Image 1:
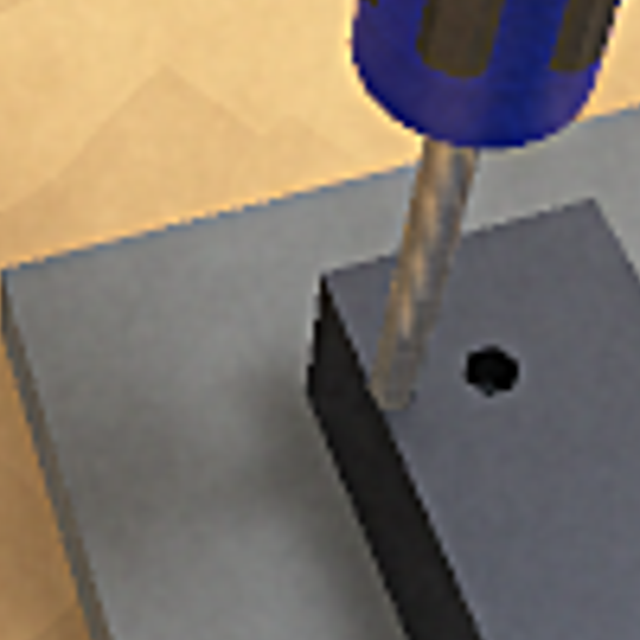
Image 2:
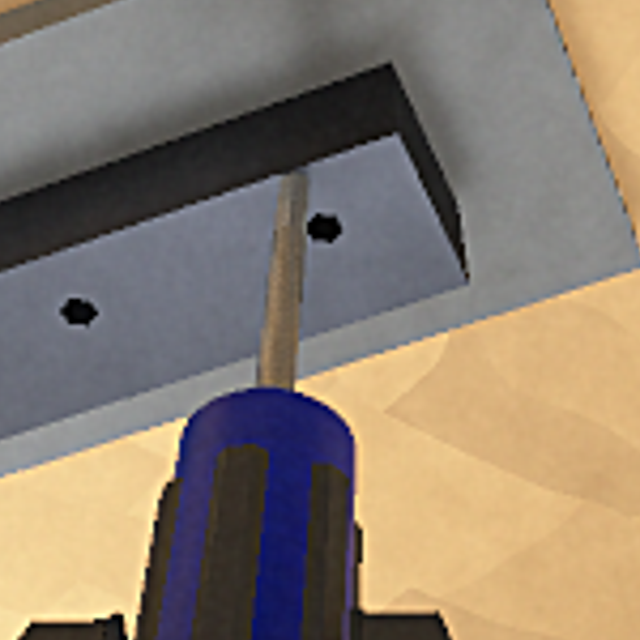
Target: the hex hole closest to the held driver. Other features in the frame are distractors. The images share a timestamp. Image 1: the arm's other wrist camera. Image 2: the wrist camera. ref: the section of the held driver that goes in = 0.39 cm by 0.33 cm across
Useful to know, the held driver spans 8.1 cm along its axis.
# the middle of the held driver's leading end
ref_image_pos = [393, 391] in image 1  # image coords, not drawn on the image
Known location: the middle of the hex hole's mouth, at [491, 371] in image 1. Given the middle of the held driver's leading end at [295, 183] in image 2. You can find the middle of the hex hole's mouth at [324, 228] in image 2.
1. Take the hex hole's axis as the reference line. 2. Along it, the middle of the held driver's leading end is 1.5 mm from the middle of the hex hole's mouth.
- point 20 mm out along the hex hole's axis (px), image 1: [529, 204]
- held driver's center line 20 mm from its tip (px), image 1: [431, 232]
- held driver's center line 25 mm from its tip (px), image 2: [279, 337]
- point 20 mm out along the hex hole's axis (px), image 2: [324, 345]
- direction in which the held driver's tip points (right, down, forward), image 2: [-0.02, -0.54, 0.84]
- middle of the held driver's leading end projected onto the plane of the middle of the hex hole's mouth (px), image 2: [295, 175]
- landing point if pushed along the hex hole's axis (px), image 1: [390, 403]

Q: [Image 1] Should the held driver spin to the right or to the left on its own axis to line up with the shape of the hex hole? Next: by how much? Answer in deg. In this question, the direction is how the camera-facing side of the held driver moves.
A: Hard to tell from this view: probably between 3 deg left and 29 deg right. I'd look again from closer, or from another side.

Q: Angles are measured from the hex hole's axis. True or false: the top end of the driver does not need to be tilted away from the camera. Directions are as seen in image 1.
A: False

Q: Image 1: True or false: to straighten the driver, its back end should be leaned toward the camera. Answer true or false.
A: false

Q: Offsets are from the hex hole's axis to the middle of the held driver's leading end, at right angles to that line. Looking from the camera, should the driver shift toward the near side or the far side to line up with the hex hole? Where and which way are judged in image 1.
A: Far side

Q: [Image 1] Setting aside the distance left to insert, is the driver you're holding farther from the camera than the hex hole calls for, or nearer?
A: Nearer

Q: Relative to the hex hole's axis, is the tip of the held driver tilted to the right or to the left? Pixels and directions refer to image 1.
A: left
